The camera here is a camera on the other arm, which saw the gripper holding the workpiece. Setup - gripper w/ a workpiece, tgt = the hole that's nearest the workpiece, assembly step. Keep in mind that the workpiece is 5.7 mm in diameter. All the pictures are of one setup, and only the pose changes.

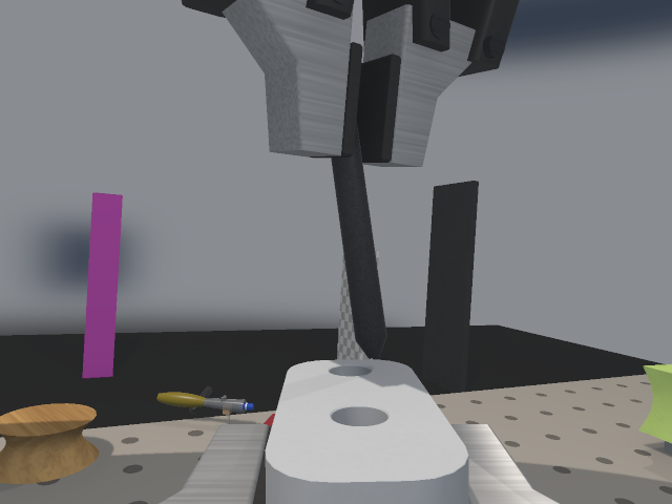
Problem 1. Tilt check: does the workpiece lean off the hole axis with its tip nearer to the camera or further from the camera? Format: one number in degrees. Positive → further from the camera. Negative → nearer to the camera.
-7
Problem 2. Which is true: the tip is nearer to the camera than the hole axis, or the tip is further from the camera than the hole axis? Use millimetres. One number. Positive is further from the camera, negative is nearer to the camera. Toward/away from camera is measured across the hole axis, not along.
3.1
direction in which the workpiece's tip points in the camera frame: [0.13, 0.99, -0.11]

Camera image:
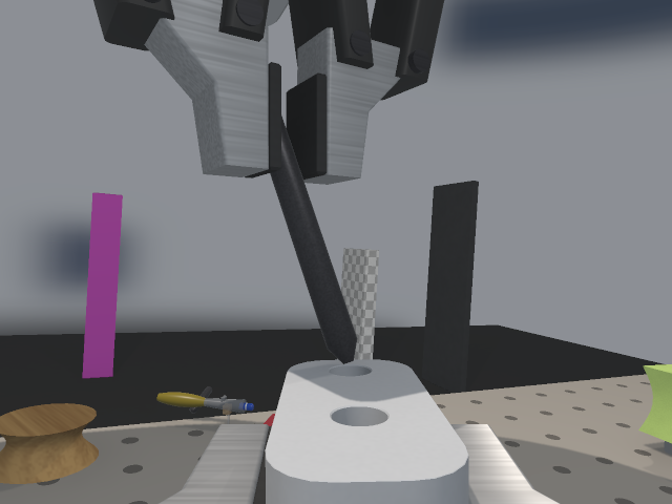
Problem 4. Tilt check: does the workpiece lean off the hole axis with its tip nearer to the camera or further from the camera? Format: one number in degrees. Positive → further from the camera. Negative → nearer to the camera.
-11
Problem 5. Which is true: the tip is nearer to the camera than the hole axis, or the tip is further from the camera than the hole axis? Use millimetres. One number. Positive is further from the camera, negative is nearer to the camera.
3.2
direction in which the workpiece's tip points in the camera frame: [0.32, 0.93, -0.17]

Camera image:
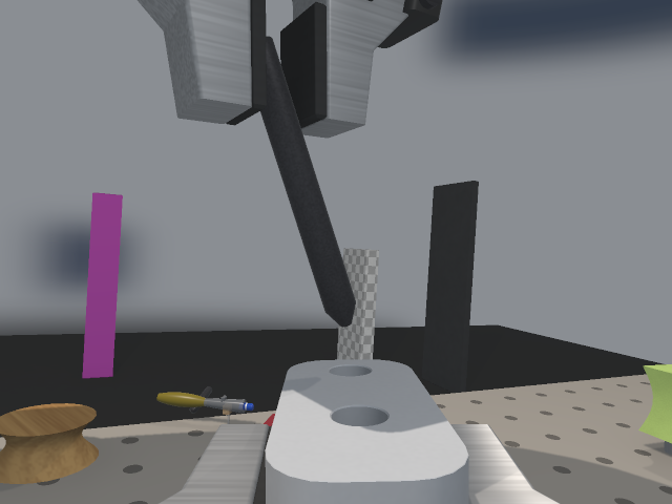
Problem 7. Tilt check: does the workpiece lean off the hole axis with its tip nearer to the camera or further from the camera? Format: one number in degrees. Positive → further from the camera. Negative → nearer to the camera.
4
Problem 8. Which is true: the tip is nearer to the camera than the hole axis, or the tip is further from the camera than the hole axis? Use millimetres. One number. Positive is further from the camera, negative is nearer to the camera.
1.9
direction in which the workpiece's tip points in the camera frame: [0.30, 0.95, 0.08]

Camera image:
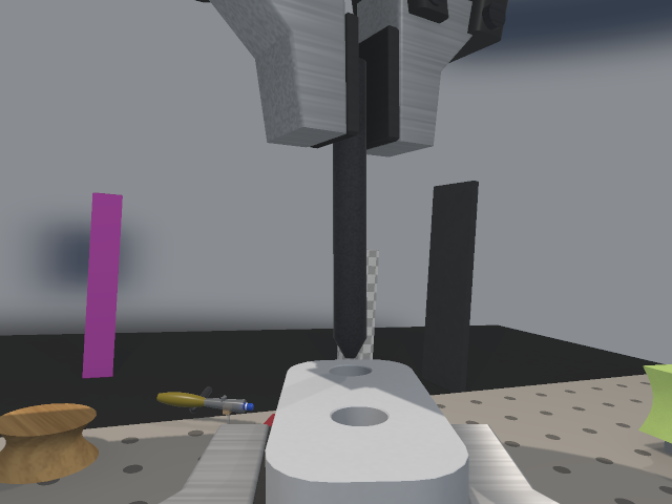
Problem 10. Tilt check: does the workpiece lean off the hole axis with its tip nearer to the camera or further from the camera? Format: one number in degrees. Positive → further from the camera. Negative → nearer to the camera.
0
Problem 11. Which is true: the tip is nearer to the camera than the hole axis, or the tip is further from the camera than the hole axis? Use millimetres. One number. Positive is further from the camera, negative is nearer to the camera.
0.0
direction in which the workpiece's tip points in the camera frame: [0.00, 1.00, 0.03]

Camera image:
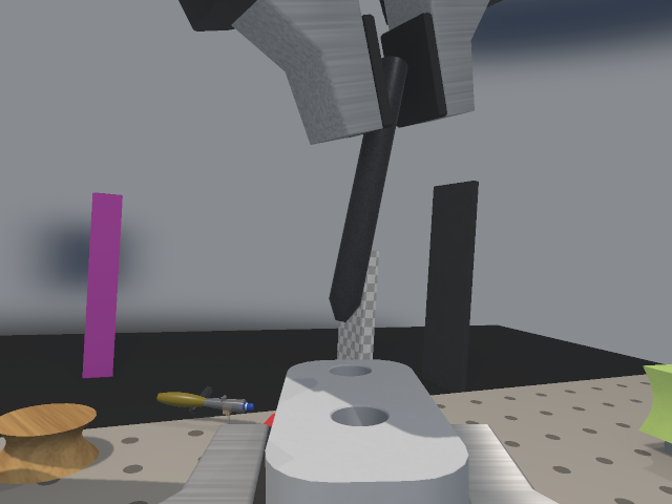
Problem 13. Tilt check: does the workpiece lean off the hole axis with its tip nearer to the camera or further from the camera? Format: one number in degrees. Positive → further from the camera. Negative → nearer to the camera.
-11
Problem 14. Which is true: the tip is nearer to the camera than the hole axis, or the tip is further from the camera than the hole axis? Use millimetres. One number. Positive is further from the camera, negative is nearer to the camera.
1.9
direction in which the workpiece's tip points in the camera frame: [-0.20, 0.96, -0.17]

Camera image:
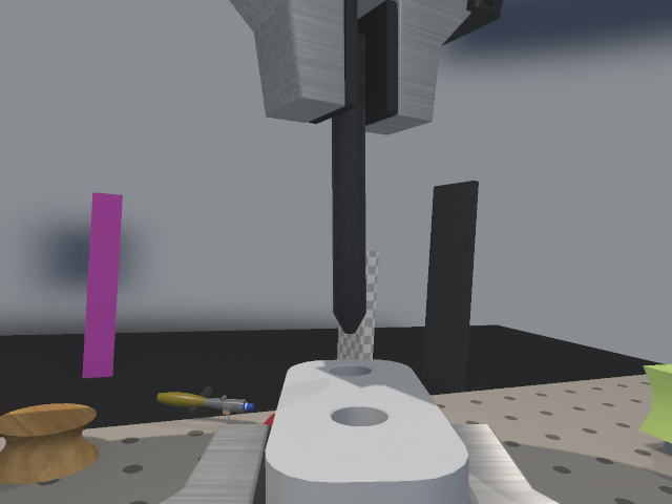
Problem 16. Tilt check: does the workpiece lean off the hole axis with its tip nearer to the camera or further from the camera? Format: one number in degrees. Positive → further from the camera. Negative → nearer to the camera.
0
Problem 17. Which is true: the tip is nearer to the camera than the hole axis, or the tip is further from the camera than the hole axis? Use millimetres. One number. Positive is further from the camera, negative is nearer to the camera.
0.0
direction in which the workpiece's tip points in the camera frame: [0.01, 1.00, 0.02]

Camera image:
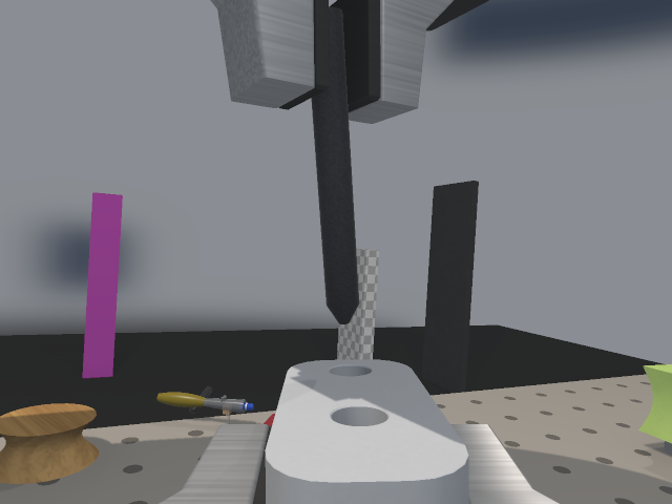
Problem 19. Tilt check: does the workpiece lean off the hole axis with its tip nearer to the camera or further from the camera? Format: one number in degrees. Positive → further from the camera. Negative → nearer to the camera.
10
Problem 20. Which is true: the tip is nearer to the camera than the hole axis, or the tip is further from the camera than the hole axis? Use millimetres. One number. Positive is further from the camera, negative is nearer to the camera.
1.2
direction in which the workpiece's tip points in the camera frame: [0.07, 0.98, 0.20]

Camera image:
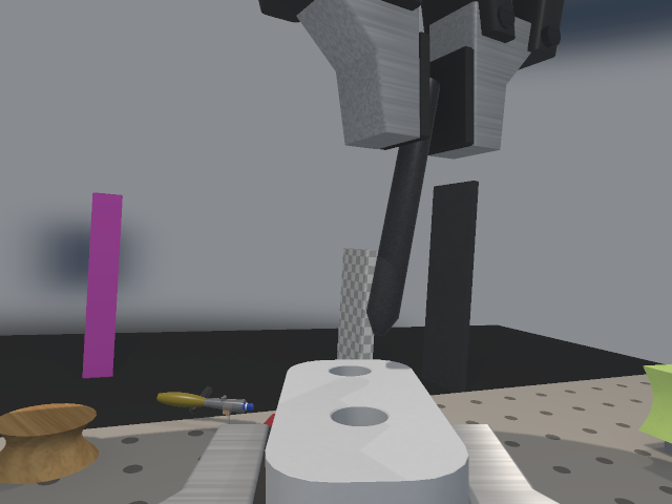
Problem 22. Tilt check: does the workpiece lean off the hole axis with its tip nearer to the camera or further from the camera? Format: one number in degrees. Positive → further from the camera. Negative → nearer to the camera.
-17
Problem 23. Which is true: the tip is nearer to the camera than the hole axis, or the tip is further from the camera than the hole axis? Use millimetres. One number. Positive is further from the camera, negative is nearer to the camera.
0.3
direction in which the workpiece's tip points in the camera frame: [-0.21, 0.94, -0.26]
